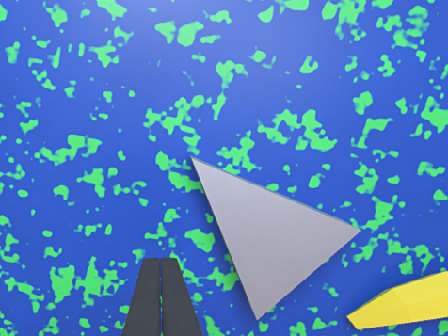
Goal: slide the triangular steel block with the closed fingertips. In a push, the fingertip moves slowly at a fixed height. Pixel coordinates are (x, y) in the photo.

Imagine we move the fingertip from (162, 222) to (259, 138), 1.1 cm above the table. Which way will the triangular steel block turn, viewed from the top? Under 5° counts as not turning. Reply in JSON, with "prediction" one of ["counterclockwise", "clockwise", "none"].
{"prediction": "clockwise"}
